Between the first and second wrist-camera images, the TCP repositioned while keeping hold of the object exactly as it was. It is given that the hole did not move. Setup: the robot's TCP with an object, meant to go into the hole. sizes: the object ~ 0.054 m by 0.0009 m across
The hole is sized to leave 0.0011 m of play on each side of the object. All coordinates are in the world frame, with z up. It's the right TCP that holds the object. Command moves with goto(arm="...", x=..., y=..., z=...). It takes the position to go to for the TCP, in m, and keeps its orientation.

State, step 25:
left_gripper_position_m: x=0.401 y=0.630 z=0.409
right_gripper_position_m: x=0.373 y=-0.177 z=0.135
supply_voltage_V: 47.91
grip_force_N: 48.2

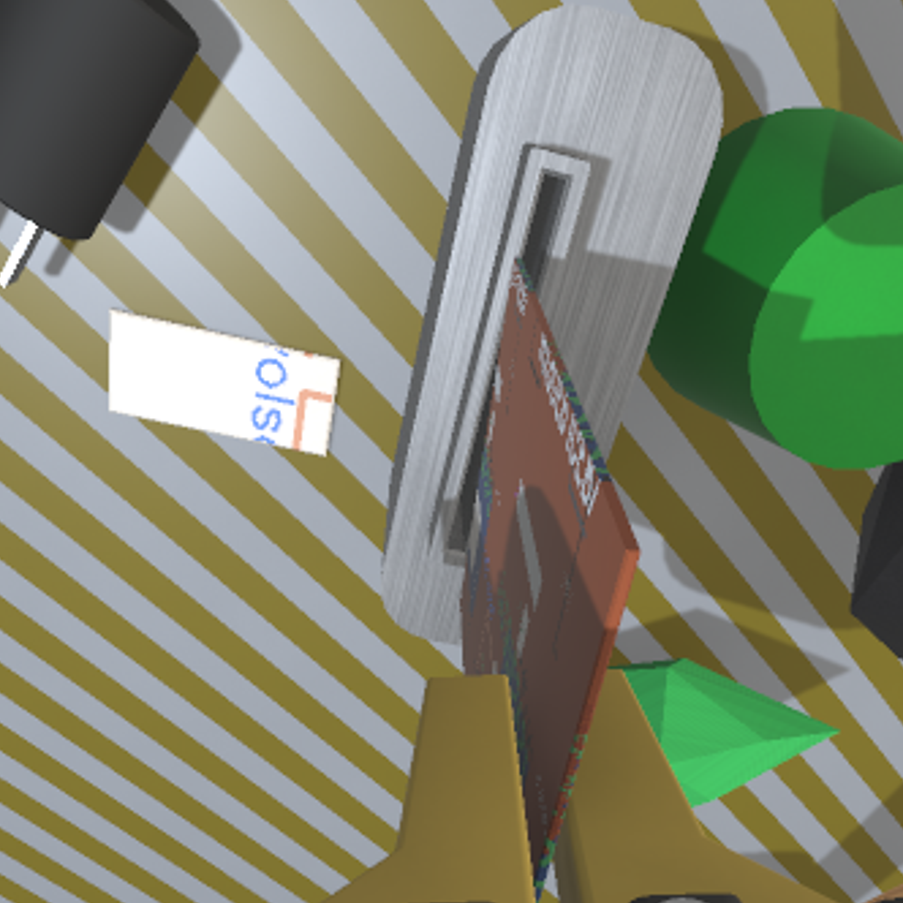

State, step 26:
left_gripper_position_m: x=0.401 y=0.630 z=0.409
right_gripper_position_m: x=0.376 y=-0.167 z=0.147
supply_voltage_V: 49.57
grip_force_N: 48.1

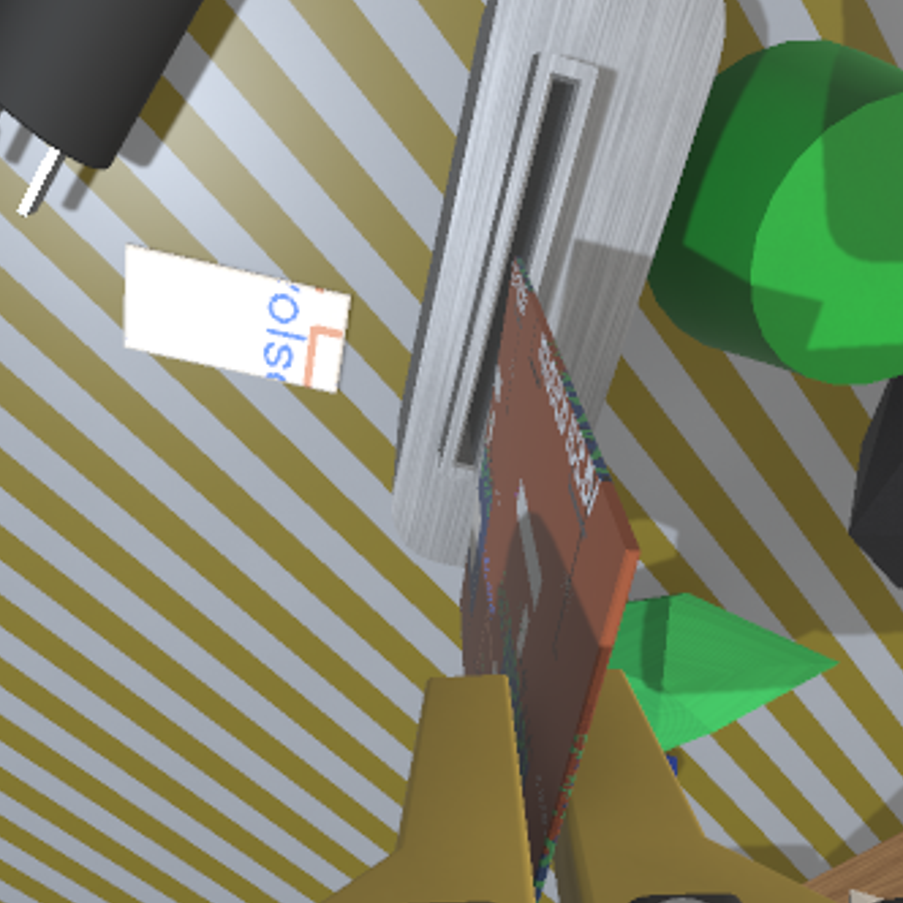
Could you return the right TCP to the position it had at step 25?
goto(arm="right", x=0.373, y=-0.177, z=0.135)
